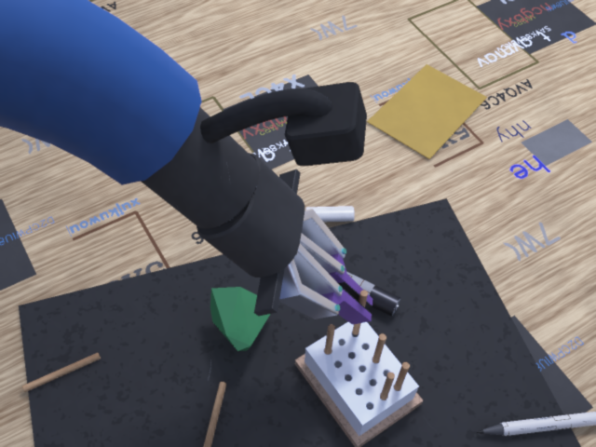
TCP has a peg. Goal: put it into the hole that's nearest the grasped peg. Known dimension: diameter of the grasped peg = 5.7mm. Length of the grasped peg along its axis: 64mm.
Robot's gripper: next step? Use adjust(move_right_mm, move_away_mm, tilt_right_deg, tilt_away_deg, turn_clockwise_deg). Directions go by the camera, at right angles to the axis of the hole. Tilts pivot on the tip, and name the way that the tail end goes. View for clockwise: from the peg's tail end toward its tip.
adjust(0.0, 0.0, 0, 0, 0)
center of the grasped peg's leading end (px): (355, 331)
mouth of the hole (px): (355, 333)
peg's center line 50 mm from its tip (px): (362, 302)
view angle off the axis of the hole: 27°
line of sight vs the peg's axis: 27°
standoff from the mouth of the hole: 3.1 mm
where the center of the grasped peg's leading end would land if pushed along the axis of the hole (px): (355, 333)
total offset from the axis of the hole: 0.0 mm
